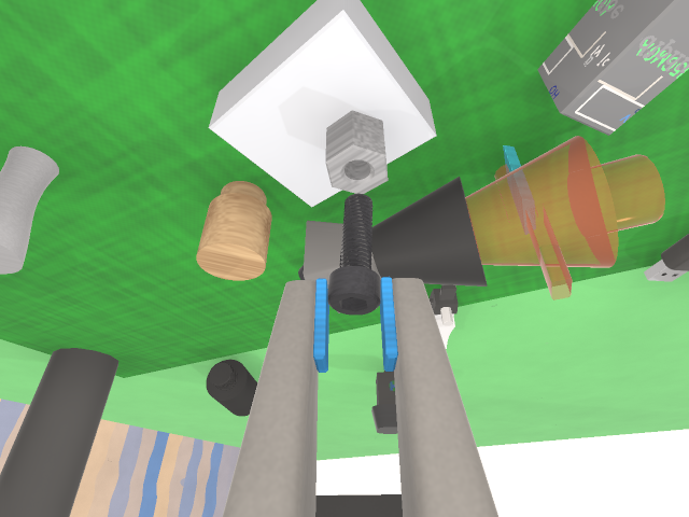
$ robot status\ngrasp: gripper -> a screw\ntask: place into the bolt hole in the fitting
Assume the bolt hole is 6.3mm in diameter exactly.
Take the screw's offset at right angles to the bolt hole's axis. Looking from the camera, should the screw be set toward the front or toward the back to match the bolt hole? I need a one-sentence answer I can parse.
It should be set toward the back.
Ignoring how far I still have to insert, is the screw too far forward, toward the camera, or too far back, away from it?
It's too far forward.
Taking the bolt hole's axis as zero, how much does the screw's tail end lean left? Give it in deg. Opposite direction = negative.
+4
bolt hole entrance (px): (357, 172)
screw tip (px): (358, 202)
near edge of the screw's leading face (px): (358, 192)
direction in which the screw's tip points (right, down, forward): [0.06, -0.82, 0.57]
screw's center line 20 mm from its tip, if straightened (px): (361, 285)
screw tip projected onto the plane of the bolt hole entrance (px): (357, 160)
